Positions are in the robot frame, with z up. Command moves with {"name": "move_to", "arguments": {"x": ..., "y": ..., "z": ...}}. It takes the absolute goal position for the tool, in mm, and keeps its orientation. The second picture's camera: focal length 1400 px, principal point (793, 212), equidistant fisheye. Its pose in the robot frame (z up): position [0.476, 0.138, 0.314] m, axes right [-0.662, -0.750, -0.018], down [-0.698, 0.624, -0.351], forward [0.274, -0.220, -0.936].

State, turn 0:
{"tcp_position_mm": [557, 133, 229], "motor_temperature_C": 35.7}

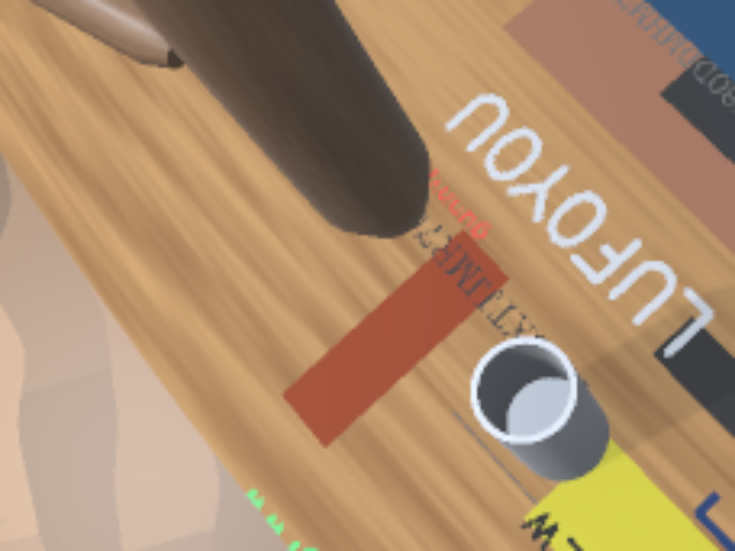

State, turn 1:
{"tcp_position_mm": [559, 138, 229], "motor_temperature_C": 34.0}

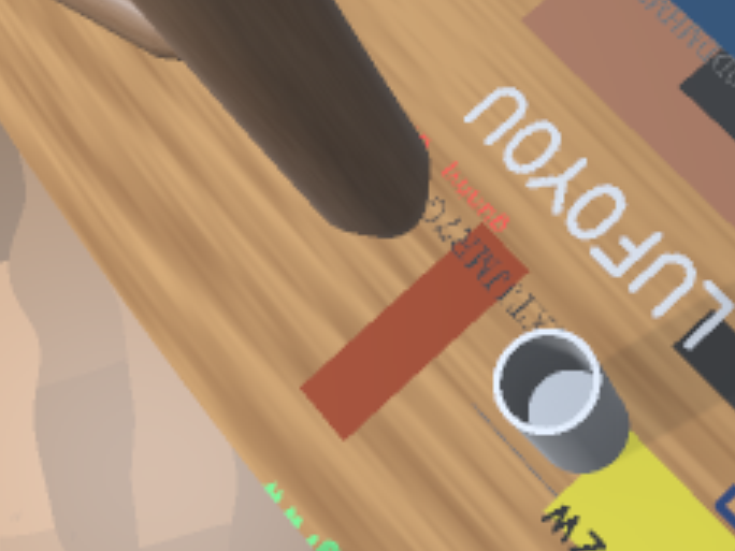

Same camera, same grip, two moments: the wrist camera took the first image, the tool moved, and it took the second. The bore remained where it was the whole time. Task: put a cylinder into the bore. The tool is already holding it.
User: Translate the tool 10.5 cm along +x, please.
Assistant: {"name": "move_to", "arguments": {"x": 664, "y": 138, "z": 229}}
